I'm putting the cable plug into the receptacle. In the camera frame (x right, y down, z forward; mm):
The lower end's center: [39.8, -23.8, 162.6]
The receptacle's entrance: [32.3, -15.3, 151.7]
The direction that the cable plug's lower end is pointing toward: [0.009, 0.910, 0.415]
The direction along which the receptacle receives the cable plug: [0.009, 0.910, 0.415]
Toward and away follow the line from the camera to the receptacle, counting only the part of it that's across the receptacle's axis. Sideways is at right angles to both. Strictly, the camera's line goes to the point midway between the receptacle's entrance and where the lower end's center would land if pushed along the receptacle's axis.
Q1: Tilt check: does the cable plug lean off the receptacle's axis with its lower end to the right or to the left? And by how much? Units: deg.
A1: 0 degrees
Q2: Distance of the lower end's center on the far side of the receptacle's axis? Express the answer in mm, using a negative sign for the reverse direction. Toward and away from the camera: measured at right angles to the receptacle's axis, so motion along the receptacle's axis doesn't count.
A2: +14.9
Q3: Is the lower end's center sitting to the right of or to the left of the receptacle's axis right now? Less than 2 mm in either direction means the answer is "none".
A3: Right
